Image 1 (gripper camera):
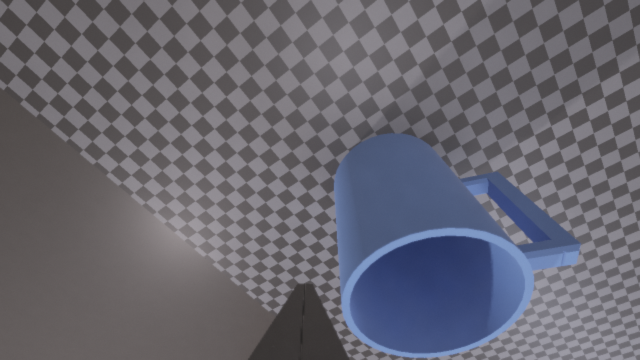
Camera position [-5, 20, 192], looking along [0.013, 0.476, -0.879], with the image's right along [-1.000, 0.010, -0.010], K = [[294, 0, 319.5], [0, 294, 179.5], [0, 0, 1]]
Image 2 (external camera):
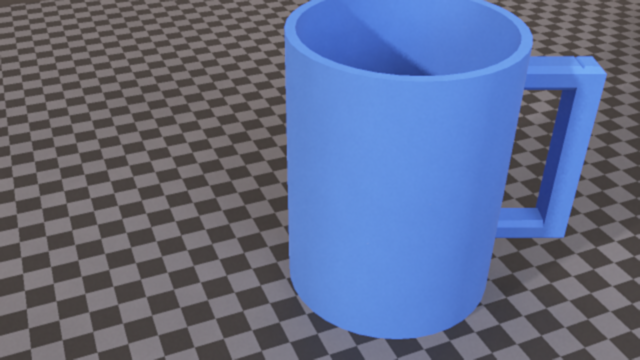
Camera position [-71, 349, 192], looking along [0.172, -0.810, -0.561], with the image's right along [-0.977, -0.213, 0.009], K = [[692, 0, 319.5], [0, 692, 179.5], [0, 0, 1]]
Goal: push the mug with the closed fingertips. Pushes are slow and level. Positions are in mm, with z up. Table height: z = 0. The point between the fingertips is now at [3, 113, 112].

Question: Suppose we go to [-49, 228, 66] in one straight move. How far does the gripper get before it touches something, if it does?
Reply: About 31 mm
